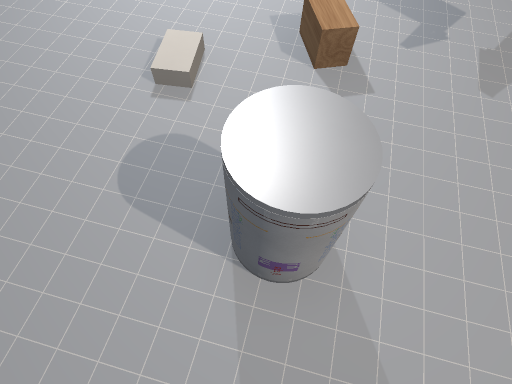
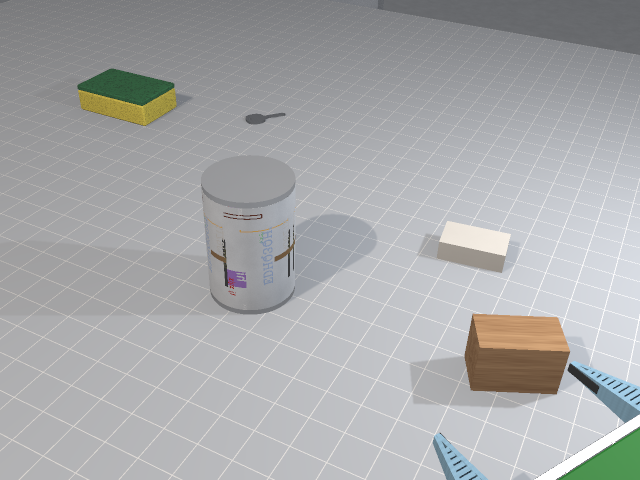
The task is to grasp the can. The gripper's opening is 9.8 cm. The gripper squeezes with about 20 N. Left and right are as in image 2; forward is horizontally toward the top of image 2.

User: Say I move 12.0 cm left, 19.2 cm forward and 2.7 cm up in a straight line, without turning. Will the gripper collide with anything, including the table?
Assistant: No
